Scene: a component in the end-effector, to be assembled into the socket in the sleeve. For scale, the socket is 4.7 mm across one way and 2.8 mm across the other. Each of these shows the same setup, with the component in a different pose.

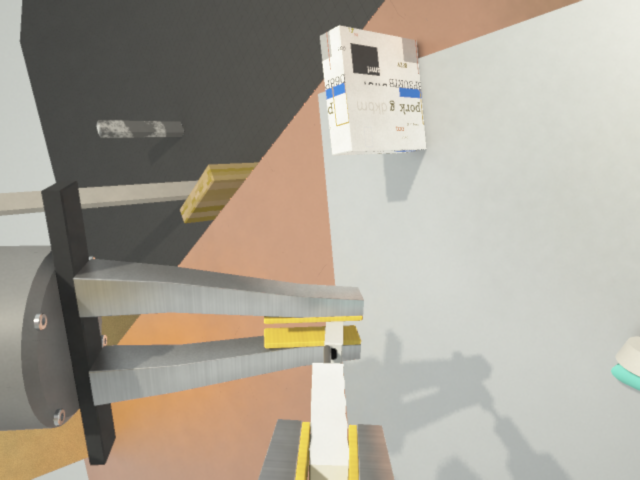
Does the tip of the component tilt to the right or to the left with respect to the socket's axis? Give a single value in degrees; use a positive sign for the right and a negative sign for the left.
-3
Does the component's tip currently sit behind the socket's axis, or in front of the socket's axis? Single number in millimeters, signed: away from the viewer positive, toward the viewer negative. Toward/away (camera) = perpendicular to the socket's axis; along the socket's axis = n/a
-1.9
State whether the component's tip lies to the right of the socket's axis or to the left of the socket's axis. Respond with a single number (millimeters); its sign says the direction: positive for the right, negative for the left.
-2.1
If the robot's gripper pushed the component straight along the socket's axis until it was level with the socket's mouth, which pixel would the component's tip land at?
(327, 348)
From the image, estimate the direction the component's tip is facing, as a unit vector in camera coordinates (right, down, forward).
[0.02, -0.37, 0.93]

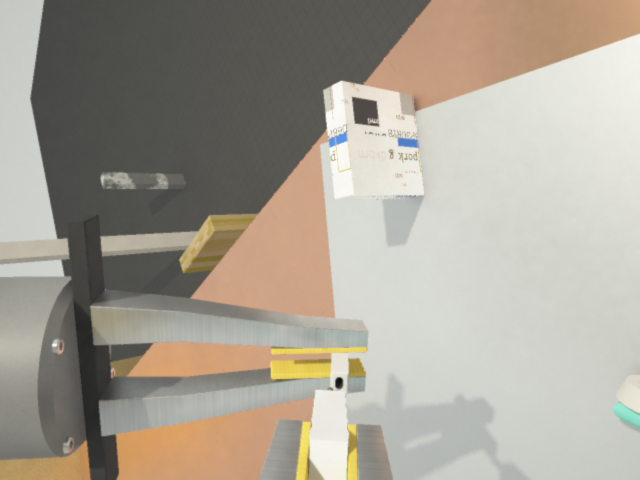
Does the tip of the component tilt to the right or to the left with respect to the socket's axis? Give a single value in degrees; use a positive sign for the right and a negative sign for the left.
-1
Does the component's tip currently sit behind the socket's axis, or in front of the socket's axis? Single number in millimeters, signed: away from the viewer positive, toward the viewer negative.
+1.9
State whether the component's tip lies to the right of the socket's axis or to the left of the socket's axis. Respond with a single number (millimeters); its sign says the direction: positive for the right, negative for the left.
-2.9
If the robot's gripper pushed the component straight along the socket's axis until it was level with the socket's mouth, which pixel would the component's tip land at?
(330, 387)
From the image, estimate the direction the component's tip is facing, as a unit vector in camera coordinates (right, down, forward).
[0.05, 0.02, 1.00]

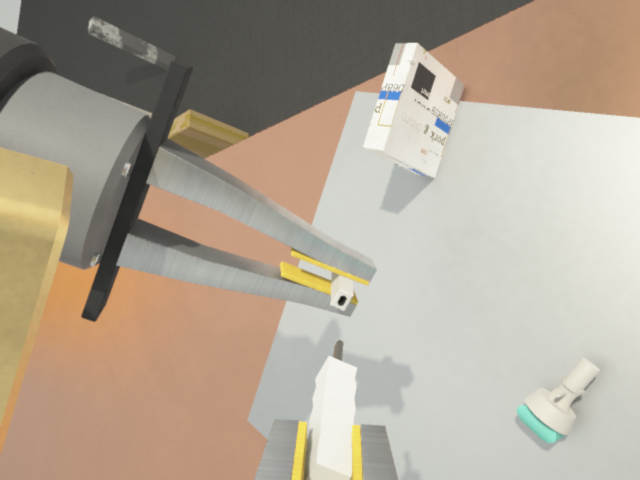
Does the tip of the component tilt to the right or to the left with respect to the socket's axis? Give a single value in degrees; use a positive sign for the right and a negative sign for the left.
+3
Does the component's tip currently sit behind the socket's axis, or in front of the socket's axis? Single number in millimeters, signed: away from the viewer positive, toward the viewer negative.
+1.6
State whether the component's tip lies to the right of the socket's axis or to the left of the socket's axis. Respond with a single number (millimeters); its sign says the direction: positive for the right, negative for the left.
-1.3
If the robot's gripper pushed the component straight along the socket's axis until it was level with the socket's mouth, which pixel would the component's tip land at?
(338, 304)
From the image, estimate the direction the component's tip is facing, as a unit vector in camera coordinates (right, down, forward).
[0.11, -0.42, 0.90]

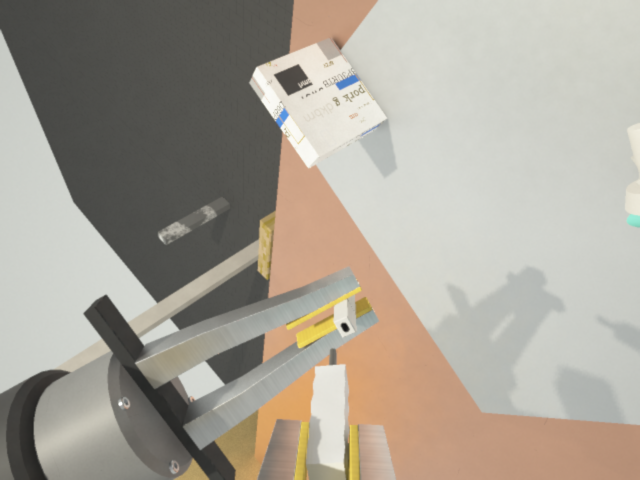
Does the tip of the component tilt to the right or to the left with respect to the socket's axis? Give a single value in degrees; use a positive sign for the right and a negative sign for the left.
0
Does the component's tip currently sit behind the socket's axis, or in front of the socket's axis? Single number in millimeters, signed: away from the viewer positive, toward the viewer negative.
-6.2
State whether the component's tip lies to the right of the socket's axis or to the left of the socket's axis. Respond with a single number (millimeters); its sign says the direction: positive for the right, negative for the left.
-4.0
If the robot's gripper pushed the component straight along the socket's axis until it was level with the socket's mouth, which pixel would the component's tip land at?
(335, 312)
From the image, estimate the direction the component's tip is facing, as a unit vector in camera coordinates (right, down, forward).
[0.07, -0.34, 0.94]

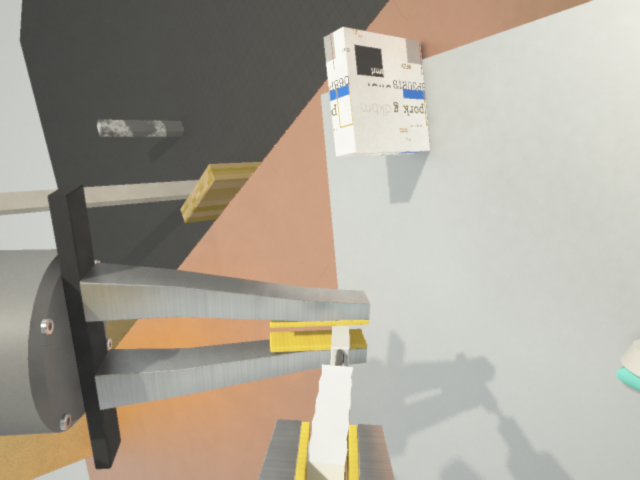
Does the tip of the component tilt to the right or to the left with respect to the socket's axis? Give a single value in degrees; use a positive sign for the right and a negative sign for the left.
+3
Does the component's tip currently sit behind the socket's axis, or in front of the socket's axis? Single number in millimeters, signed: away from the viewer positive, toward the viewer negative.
-1.7
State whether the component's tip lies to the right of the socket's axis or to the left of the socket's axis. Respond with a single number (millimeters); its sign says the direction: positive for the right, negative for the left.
0.0
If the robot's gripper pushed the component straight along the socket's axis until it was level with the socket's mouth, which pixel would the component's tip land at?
(339, 353)
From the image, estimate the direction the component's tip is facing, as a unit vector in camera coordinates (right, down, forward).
[0.12, -0.33, 0.93]

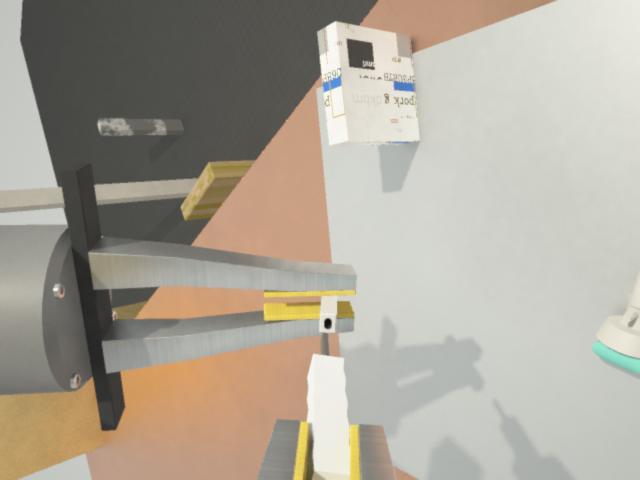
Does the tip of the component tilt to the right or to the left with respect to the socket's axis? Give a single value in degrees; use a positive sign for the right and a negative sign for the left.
-4
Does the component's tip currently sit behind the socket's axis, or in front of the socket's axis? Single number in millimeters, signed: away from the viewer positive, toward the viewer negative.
-4.1
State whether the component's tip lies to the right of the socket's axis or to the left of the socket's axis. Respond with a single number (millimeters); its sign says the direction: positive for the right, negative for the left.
-0.8
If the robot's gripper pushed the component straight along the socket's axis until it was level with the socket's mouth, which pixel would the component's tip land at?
(326, 313)
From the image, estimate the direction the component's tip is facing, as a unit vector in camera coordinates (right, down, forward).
[0.00, -0.49, 0.87]

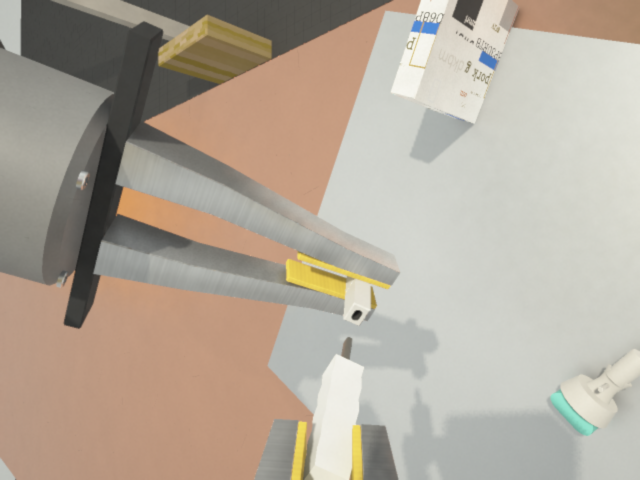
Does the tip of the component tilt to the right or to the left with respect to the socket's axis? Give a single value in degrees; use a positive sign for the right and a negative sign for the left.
+4
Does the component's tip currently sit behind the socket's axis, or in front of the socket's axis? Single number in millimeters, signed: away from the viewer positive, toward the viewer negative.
+6.6
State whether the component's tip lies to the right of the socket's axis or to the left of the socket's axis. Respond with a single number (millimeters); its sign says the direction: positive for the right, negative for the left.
-2.4
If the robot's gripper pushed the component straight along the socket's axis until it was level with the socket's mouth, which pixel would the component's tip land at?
(348, 330)
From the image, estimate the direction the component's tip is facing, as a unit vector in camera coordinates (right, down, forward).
[0.18, -0.45, 0.87]

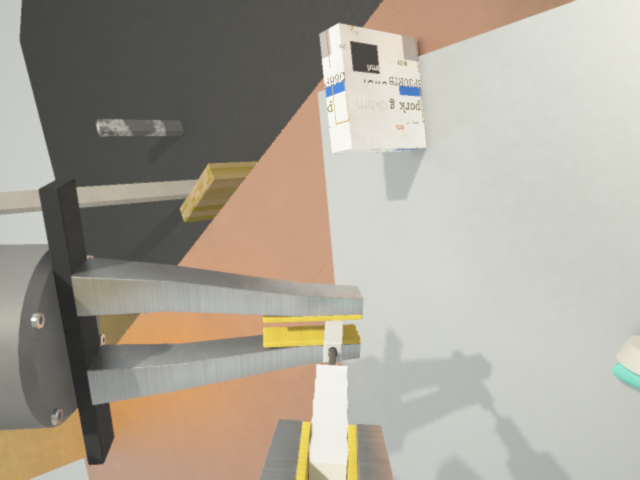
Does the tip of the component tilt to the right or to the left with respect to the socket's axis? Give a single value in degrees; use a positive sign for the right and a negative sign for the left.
0
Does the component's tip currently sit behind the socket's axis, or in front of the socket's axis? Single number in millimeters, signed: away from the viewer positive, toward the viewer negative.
0.0
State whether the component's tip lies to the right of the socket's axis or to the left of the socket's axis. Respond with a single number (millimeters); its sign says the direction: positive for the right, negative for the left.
0.0
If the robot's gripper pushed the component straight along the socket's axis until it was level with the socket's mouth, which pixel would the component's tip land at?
(332, 353)
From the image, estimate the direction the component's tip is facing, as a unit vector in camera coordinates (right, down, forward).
[0.06, -0.34, 0.94]
